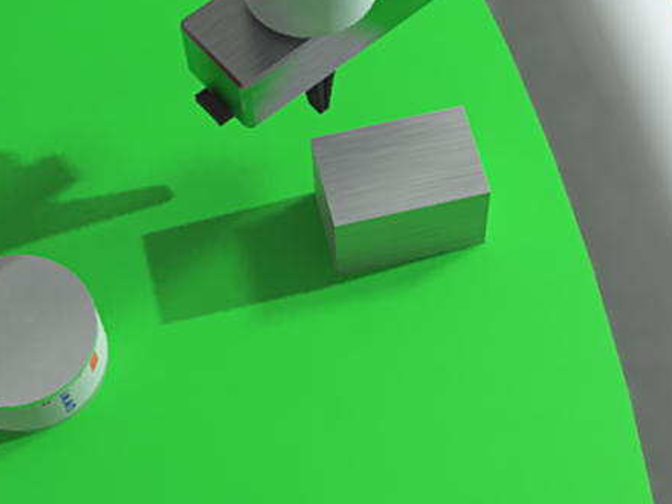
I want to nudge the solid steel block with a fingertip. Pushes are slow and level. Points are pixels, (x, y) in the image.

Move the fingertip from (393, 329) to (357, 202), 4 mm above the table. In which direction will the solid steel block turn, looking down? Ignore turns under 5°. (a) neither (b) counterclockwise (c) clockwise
c
